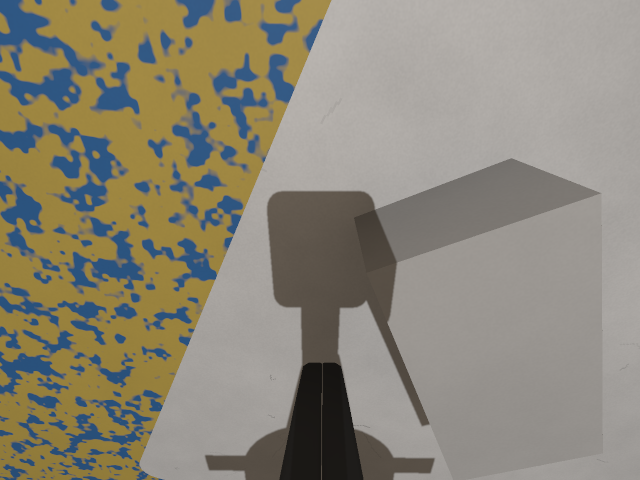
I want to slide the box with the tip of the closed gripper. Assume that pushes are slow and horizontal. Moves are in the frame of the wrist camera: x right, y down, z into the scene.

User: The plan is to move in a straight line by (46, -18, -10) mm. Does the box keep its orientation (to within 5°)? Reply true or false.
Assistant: true
